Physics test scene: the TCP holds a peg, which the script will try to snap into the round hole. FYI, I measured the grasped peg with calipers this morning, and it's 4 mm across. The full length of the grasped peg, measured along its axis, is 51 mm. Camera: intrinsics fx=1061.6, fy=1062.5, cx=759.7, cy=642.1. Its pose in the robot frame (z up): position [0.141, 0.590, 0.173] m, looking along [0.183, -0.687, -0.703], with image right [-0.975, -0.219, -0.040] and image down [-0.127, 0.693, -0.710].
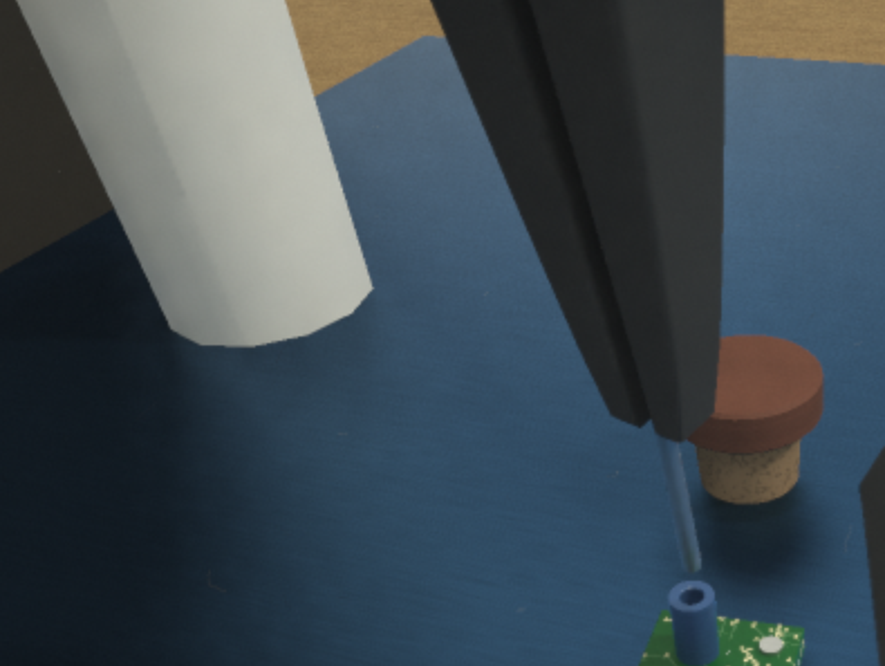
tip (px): (692, 565)
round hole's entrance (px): (691, 595)
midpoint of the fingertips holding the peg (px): (663, 419)
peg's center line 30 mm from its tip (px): (669, 453)
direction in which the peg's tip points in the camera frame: [0.09, 0.63, 0.77]
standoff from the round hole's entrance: 7.6 mm
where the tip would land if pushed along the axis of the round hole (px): (695, 593)

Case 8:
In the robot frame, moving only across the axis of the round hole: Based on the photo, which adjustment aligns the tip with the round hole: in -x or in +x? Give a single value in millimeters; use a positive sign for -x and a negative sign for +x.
-0.6

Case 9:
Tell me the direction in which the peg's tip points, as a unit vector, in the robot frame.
[-0.03, -0.11, -0.99]

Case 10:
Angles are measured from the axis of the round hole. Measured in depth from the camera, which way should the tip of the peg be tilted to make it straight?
Toward the camera

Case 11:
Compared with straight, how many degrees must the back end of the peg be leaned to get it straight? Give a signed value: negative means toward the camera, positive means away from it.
+5°

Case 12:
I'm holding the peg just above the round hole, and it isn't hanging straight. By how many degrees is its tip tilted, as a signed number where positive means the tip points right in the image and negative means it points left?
4°

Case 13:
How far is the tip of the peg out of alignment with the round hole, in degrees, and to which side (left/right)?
4 degrees, right

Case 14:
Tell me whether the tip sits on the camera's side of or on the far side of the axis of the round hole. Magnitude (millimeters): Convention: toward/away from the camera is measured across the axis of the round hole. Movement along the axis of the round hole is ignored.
far side, 0.7 mm

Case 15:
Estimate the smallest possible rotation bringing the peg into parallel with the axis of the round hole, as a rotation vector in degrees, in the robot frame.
[6, -2, 0]
